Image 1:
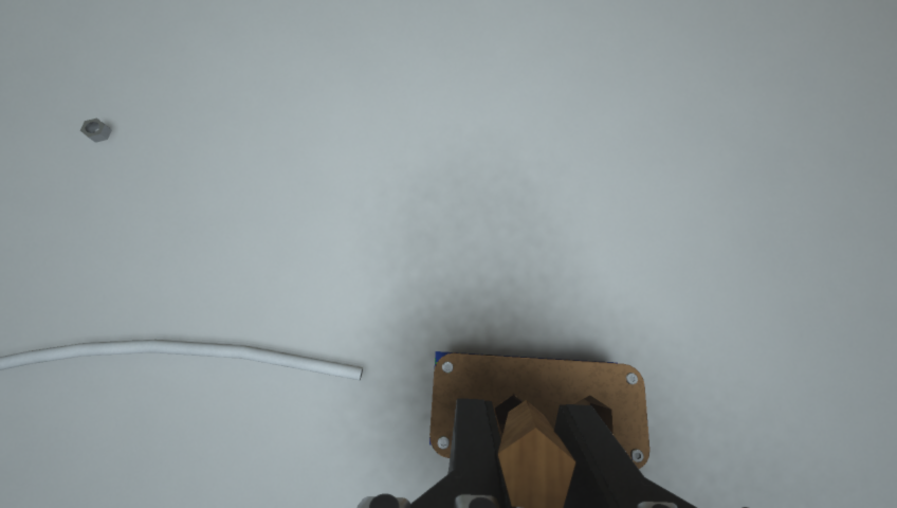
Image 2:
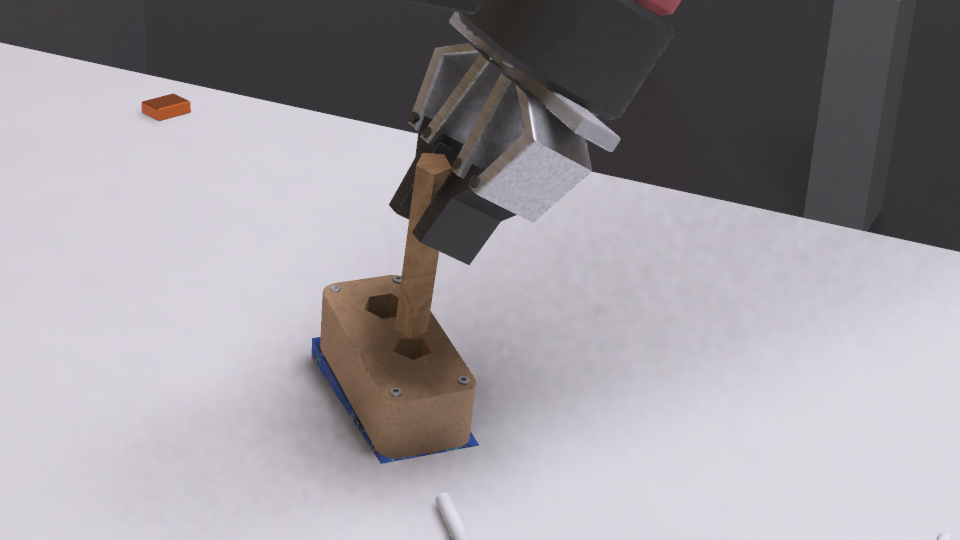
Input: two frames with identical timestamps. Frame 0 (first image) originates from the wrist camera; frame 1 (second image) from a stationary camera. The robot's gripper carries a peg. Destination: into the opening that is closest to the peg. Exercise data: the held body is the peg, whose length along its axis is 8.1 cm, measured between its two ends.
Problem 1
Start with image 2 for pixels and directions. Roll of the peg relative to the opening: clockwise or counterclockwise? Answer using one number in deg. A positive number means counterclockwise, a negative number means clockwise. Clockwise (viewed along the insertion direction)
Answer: 0
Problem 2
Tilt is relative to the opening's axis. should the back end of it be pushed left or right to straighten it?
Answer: left
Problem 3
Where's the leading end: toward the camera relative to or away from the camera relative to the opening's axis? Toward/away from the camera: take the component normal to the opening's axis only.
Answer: Away
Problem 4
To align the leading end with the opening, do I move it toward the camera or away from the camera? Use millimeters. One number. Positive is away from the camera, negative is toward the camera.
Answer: -3
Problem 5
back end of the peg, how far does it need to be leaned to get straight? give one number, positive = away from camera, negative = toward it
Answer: +9°
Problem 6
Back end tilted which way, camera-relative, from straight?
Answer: Toward the camera.
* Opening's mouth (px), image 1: (513, 416)
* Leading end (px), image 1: (525, 419)
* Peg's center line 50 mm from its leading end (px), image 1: (530, 441)
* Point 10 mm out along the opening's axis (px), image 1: (517, 419)
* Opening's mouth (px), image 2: (412, 347)
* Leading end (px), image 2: (410, 326)
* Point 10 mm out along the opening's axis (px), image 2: (414, 326)
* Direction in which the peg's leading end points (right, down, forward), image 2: [-0.13, 0.74, 0.66]
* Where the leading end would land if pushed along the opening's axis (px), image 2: (409, 342)
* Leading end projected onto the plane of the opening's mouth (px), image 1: (522, 416)
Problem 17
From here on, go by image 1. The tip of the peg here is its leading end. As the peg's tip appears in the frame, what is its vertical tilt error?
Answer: Tip tilted down
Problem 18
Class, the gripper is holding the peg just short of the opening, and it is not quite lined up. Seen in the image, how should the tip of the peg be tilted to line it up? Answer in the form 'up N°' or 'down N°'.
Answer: up 2°
